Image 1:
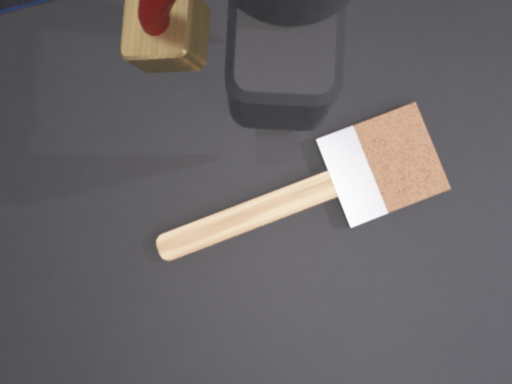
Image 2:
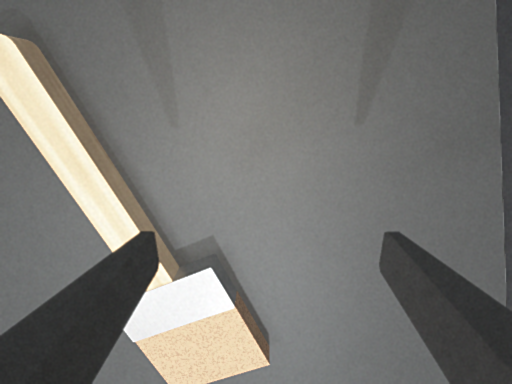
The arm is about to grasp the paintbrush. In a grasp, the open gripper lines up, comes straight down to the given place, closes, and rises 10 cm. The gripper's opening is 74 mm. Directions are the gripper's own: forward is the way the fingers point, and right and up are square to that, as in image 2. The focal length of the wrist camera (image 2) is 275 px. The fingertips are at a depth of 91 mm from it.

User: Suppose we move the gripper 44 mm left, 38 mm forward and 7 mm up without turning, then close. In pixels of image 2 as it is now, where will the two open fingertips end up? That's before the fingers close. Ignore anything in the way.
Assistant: [90, 191] and [250, 191]

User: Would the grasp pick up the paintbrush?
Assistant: No
